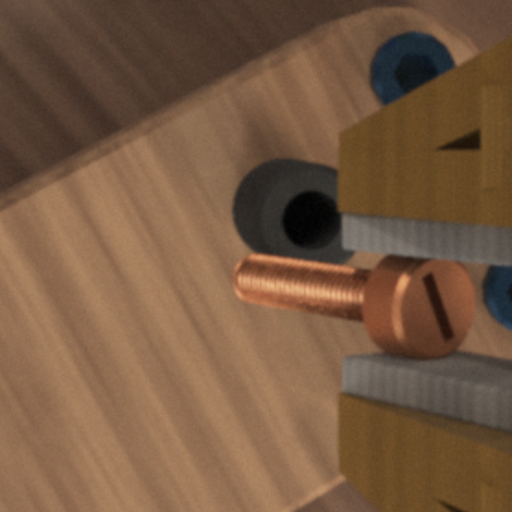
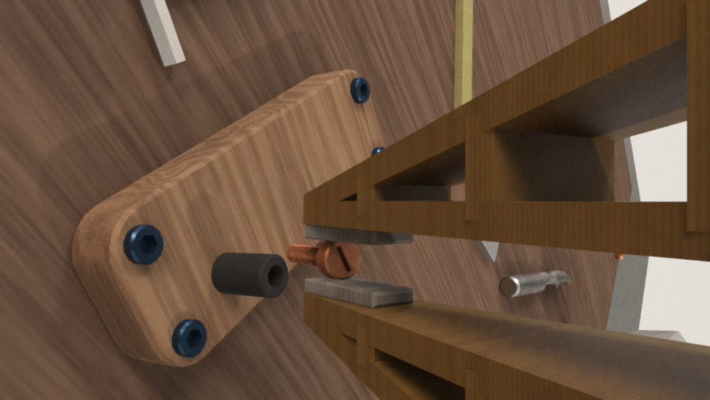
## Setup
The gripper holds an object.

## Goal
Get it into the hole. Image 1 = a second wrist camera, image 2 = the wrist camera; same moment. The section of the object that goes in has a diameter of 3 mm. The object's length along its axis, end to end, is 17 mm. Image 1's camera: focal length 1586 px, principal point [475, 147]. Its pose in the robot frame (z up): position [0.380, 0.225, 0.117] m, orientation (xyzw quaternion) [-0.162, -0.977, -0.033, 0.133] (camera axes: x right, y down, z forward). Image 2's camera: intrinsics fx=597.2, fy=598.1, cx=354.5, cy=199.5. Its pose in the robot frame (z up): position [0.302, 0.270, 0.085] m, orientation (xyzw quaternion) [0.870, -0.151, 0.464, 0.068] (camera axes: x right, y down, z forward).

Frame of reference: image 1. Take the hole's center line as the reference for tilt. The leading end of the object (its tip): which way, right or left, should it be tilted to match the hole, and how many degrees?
Right, 26°

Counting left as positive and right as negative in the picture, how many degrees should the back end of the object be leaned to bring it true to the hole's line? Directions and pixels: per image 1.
26°

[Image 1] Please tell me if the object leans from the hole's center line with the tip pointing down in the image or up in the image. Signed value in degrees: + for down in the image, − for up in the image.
-1

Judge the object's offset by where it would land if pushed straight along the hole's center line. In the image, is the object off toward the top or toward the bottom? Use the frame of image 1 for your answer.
Bottom

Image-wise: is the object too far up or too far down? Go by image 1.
Too far down
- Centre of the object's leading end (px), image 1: [252, 277]
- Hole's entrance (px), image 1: [311, 220]
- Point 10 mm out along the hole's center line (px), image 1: [343, 232]
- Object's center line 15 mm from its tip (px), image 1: [413, 303]
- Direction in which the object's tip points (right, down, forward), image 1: [-0.67, -0.03, 0.74]
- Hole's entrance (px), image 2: [275, 276]
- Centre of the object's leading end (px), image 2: [294, 253]
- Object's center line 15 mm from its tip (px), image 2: [337, 258]
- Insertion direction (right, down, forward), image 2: [-0.83, 0.02, 0.56]
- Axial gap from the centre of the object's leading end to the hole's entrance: 0.8 mm
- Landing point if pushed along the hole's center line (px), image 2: [290, 253]
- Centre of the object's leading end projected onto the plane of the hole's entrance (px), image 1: [250, 276]
